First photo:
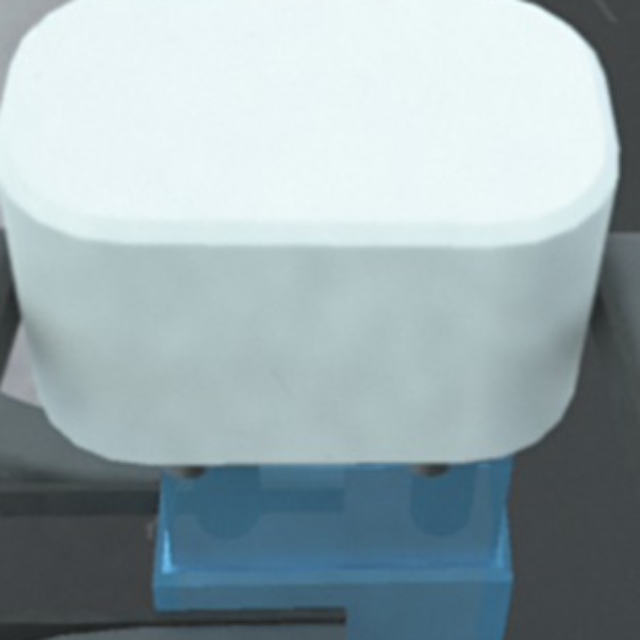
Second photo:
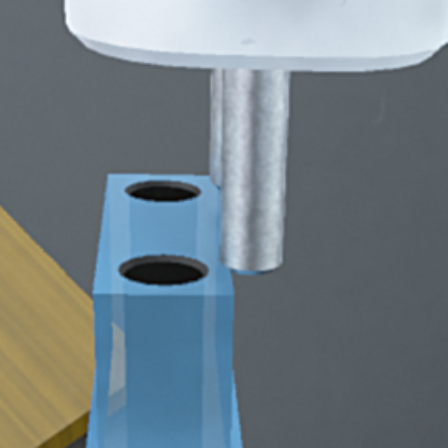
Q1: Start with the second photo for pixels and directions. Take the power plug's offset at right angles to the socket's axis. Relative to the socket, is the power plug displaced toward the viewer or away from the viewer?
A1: Toward the viewer

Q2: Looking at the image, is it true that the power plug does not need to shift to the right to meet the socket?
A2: Yes

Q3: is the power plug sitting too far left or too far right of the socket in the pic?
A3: too far right
